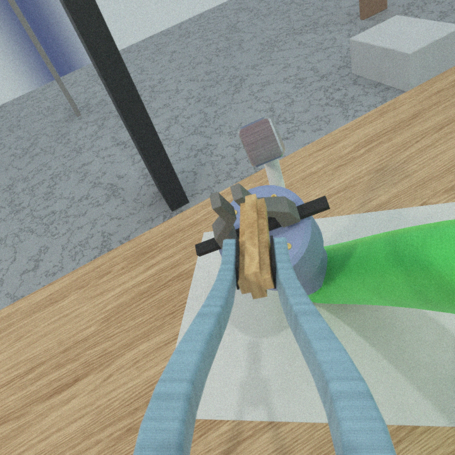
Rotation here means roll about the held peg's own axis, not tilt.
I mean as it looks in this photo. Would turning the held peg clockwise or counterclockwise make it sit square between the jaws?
Clockwise

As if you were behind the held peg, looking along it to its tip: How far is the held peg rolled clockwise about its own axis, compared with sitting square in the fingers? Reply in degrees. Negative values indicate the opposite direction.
-13

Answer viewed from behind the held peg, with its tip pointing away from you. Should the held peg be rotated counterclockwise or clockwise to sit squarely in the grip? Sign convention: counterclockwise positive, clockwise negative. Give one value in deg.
-13
